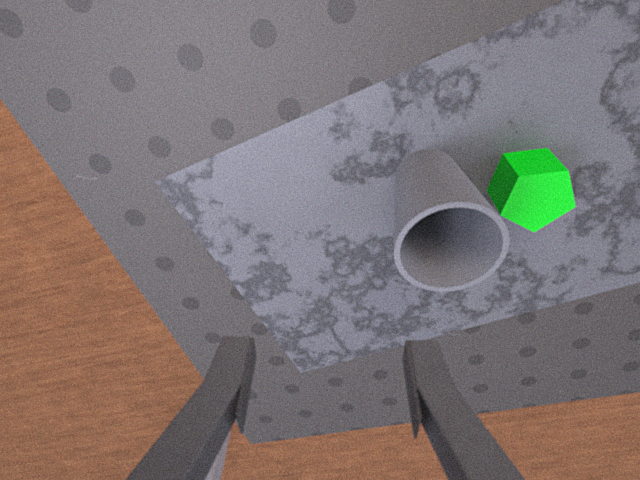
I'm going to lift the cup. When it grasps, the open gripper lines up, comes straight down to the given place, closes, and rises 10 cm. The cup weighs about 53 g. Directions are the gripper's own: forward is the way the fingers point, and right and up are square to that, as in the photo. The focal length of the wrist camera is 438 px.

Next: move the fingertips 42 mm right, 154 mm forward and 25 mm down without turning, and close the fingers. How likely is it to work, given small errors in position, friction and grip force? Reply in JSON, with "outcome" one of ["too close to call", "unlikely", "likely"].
{"outcome": "unlikely"}

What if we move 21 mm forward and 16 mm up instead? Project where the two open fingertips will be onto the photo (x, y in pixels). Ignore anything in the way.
(260, 261) and (400, 263)

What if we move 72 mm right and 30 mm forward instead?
(473, 283) and (601, 285)

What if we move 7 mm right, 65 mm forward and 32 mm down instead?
(297, 281) and (393, 283)

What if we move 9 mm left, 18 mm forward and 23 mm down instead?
(243, 349) and (364, 351)

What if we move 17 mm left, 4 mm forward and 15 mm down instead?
(208, 366) and (343, 369)

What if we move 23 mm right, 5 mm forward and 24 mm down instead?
(330, 382) and (461, 385)

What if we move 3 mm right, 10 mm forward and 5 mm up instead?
(266, 311) and (409, 313)
